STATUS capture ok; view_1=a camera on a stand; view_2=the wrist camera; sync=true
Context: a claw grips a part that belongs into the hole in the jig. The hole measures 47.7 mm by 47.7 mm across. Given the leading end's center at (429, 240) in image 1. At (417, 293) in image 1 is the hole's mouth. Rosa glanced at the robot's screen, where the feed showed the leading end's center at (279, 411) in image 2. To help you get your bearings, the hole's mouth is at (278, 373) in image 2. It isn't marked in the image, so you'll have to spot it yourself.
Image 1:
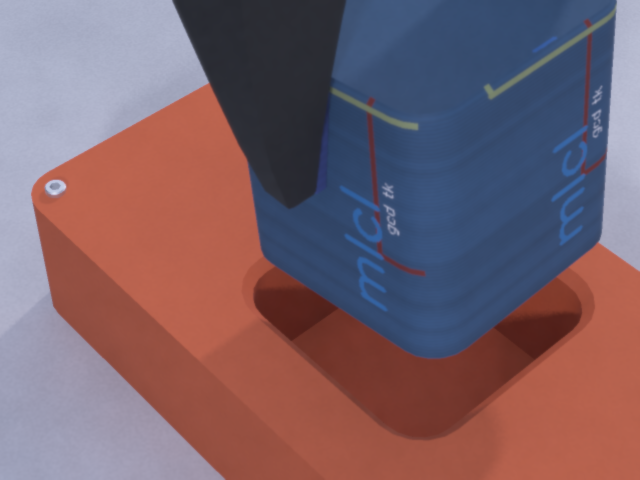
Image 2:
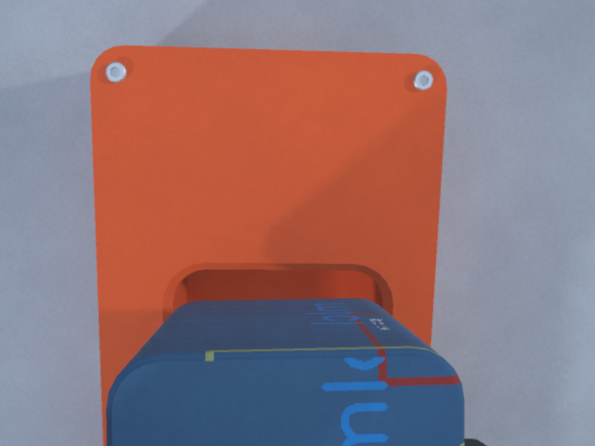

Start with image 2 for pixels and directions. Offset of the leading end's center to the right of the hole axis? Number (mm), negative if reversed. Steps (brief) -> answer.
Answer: Leading end at (279, 411), hole at (278, 373)
Gap along the axis ≈ 15.5 mm
Pushed straight in, it lands at (277, 378)
Its miss has a component of 0.8 px to the left
Scale that way ≈ 4.37 px/mm
Offset = 0.8 / 4.37 = 0.2 mm
Answer: -0.2
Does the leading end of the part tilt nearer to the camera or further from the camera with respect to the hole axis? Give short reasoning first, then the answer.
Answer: Leading end at (279, 411)
10 mm back along its center line: (280, 428)
If it were straight, that would be at (280, 436)
The difference has a component of 7.6 px nearer to the camera
At about 4.9 px/mm, that's 7.6 / 4.9 = 1.6 mm
Its rear end leans asin(1.6 / 10) = 9° that way, so its leading end points further from the camera
Answer: Further
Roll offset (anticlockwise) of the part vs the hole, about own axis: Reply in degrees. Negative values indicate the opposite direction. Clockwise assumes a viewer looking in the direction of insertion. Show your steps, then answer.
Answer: Across its leading end, its midline runs from (169, 414) to (386, 408)
Matched to the hole, that would run from (169, 411) to (386, 410)
So it's rolled about 1° anticlockwise
Answer: 1
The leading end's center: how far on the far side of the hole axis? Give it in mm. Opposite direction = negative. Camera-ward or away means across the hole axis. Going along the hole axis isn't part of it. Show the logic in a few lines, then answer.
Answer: Image 2: leading end at (279, 411), hole at (278, 373)
Image 1: leading end at (429, 240), hole at (417, 293)
Let g be the gap along the axis, d the offset away from image 2's camera, and s the offset to the right in image 2
s ≈ -0.2 mm
In image 2 it looks 7.6 mm out along the axis: 0.41 g + 0.91 d = 7.6
In image 1 it looks 9.4 mm out along the axis: 0.66 g - 0.44 d + 0.61 s = 9.4
Solving: g = 15.4 mm, d = 1.4 mm
Answer: 1.4
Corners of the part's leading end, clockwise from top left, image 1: (252, 249), (423, 135), (610, 231), (436, 370)
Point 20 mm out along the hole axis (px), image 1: (426, 218)
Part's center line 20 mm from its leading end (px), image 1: (425, 149)
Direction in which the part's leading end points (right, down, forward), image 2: [-0.06, -0.02, 1.00]
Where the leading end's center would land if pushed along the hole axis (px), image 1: (423, 298)
